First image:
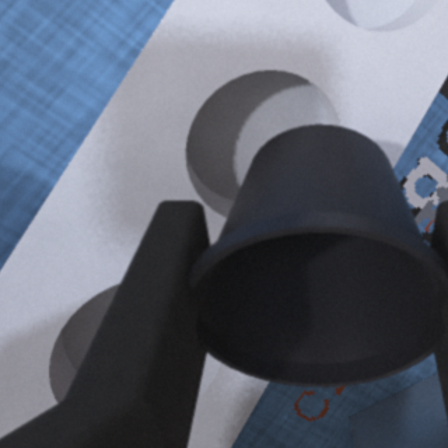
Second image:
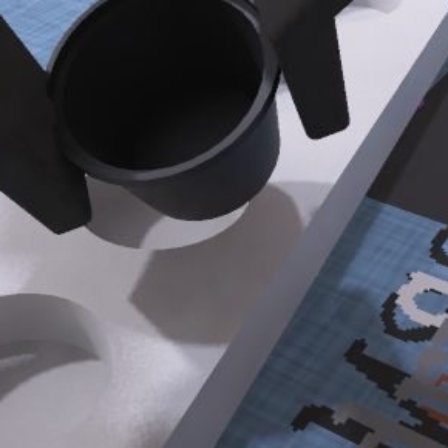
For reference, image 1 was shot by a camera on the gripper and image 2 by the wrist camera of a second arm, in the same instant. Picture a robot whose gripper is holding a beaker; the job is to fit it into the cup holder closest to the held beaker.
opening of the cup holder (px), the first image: (267, 148)
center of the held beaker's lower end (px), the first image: (320, 180)
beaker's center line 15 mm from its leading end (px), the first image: (320, 257)
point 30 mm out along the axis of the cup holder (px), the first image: (312, 223)
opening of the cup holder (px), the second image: (163, 192)
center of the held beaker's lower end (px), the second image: (204, 150)
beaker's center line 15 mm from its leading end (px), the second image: (175, 101)
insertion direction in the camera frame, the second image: [0.04, 0.85, 0.53]
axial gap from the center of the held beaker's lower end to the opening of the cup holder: 9.9 mm
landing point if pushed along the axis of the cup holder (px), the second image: (208, 199)
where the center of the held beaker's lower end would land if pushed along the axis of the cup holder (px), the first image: (305, 160)
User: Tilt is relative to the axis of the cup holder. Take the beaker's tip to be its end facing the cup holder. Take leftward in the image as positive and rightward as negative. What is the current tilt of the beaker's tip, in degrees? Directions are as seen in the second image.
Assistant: -15°
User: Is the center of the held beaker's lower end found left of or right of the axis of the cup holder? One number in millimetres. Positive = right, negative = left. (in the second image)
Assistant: 7.5
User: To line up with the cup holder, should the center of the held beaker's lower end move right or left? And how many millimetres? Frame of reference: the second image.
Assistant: 7.5 mm left
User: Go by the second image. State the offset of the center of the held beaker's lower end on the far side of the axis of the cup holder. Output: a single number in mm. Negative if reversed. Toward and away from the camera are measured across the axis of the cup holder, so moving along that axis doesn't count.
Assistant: -3.1
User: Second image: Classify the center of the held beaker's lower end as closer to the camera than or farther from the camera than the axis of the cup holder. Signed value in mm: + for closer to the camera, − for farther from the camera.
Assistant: 3.1
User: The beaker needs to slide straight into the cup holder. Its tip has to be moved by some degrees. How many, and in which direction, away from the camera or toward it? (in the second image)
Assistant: 25 degrees, toward the camera.
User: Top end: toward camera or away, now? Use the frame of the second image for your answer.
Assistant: toward
